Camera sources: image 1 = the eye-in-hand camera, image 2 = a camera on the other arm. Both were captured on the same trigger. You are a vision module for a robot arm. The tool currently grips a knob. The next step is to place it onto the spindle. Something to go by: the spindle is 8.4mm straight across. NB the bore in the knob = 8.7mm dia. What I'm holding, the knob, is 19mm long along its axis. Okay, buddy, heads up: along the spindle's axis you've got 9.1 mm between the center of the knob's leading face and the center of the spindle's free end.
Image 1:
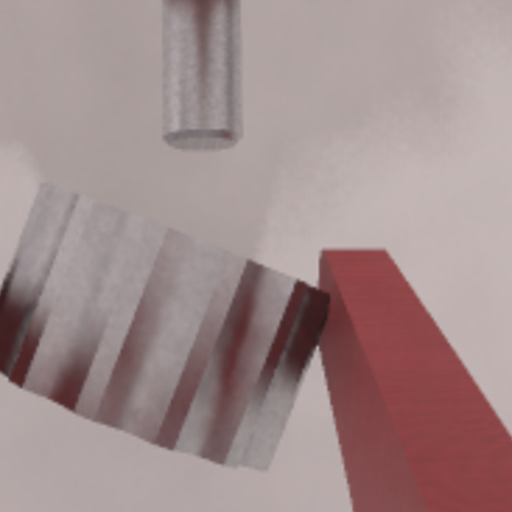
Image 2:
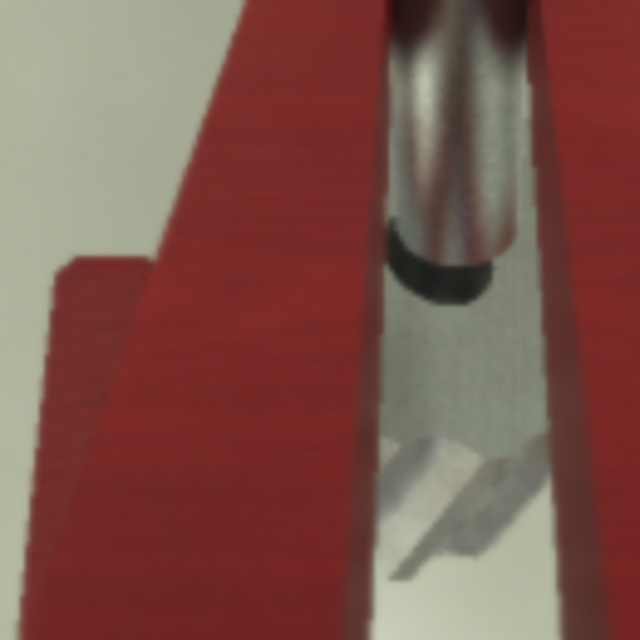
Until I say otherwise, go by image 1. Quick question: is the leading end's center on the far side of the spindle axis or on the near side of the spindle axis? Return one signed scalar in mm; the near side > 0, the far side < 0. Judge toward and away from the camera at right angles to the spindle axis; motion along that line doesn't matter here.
-6
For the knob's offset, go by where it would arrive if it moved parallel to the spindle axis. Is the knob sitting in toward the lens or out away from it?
out
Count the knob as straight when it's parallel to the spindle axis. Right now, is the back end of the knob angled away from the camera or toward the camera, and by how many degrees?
Away from the camera, 5.3 degrees
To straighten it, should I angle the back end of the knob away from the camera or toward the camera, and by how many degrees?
Toward the camera, 5.3 degrees
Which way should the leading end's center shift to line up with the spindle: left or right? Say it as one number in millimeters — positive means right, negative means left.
+2
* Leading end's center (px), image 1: (188, 240)
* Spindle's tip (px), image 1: (202, 144)
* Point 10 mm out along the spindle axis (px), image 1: (203, 241)
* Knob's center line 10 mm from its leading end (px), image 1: (154, 327)
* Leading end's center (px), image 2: (438, 255)
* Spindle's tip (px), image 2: (458, 228)
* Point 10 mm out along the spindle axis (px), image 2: (457, 324)
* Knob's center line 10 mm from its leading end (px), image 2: (389, 327)
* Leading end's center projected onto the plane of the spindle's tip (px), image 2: (437, 166)
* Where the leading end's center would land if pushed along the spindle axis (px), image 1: (187, 155)
